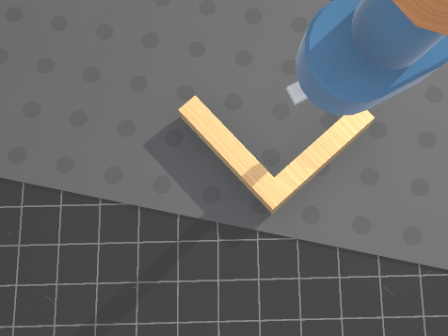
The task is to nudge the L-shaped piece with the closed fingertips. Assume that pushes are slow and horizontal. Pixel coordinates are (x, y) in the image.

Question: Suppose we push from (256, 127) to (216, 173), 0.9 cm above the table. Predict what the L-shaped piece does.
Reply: It slides, and turns counterclockwise by about 20° (seen from above).
